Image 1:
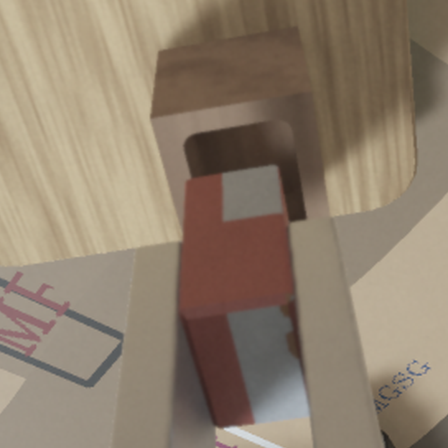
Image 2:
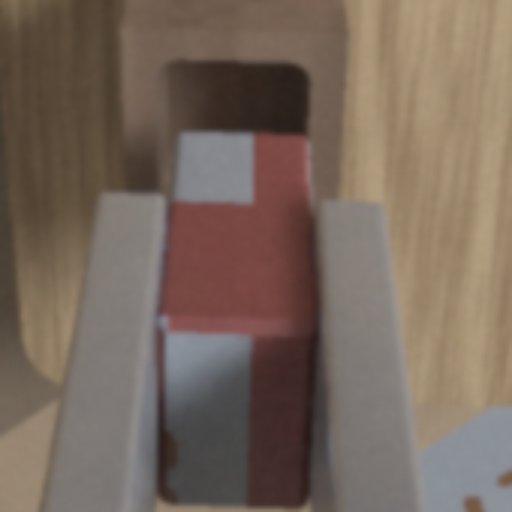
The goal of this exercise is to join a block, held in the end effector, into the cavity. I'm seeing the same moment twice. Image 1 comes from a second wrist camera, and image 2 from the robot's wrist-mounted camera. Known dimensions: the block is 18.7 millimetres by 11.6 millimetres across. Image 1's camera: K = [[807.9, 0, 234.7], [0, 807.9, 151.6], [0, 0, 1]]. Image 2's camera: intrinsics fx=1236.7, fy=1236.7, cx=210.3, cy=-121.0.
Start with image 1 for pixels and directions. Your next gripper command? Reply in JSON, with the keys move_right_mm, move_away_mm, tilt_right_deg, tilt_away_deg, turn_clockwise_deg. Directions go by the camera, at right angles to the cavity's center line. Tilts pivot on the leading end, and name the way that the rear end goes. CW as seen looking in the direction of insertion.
{"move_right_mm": 0.9, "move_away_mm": 0.4, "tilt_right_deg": 0, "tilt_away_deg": 0, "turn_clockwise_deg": 0}
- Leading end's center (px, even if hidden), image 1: (243, 227)
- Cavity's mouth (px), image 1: (248, 192)
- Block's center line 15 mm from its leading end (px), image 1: (248, 310)
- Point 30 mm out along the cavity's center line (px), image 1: (259, 360)
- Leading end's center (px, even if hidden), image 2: (239, 214)
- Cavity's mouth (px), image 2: (232, 156)
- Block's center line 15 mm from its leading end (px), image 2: (237, 337)
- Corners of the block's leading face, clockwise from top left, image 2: (184, 134), (299, 137), (292, 290), (184, 286)
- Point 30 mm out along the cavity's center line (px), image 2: (223, 401)
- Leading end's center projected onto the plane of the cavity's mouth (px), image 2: (241, 160)
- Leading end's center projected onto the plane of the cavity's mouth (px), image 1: (241, 190)
